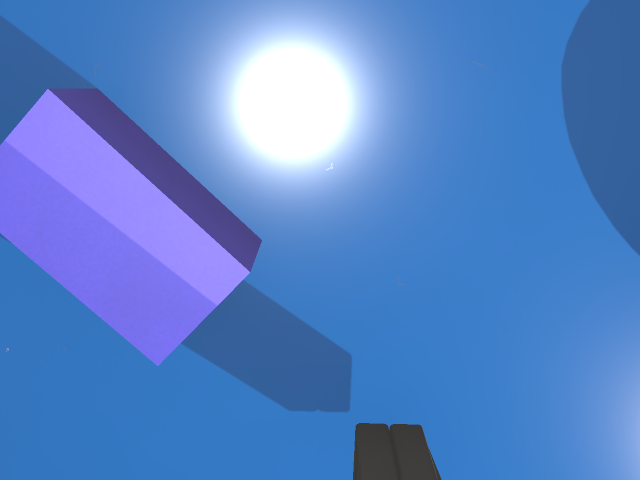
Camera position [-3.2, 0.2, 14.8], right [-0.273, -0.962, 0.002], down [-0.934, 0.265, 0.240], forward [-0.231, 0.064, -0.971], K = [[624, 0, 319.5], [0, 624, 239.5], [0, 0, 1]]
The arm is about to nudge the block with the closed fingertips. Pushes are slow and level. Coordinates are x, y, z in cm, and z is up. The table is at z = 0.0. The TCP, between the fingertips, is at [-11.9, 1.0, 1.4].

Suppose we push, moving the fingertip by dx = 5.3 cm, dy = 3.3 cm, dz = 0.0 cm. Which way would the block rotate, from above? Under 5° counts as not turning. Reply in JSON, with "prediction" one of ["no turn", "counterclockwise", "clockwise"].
{"prediction": "no turn"}

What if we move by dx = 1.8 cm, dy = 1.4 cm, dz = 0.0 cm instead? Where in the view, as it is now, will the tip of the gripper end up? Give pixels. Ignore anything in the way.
[309, 401]

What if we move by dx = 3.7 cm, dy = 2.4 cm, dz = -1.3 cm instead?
[251, 319]

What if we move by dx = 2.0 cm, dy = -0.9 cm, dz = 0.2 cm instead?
[403, 373]

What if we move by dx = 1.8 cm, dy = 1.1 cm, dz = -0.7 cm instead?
[321, 385]
